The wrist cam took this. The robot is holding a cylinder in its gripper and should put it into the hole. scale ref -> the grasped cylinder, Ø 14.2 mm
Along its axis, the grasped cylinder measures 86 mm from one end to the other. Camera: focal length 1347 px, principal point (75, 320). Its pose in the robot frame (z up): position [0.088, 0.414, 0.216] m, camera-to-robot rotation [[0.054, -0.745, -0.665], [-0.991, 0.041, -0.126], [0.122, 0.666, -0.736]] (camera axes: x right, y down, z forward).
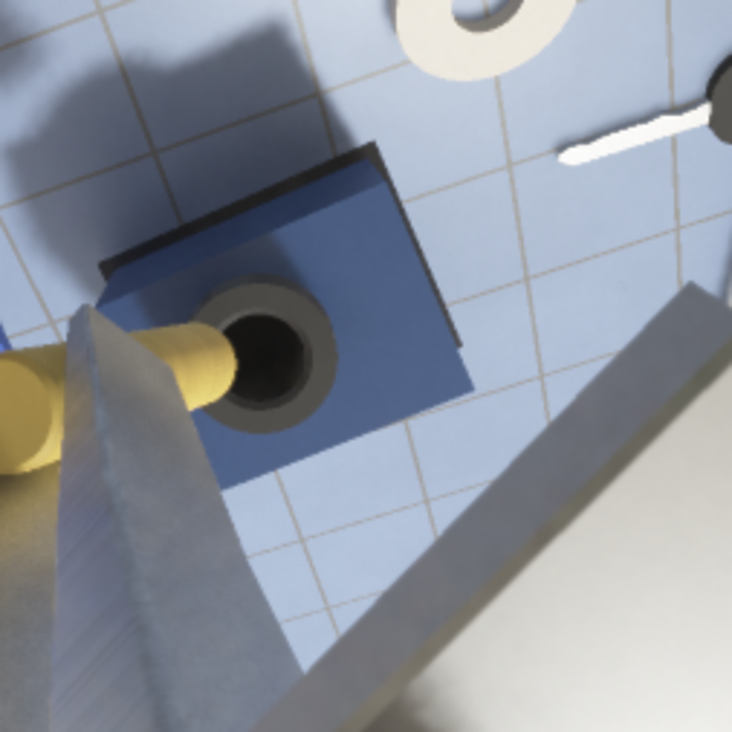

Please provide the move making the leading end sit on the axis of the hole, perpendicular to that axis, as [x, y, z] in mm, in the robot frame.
[-0.2, -10.5, 3.3]
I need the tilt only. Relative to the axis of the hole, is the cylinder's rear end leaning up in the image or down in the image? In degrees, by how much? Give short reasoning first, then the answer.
Leading end at (196, 363)
50 mm back along its center line: (103, 387)
If it were straight, that would be at (182, 454)
The difference has a component of 59.3 px up in the image
At about 6.93 px/mm, that's 59.3 / 6.93 = 8.6 mm
Its rear end leans asin(8.6 / 50) = 10° that way, so its leading end points down in the image
Final answer: 10 degrees up
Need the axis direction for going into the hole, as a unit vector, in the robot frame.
[-0.47, -0.26, -0.84]
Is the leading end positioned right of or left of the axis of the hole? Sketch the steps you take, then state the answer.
Leading end at (196, 363), hole at (259, 359)
Gap along the axis ≈ 10.5 mm
Pushed straight in, it lands at (198, 349)
Its miss has a component of 60.6 px left
Scale that way ≈ 5.56 px/mm
Offset = 60.6 / 5.56 = 10.9 mm
Final answer: left
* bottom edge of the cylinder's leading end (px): (194, 398)
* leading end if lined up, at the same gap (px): (259, 374)
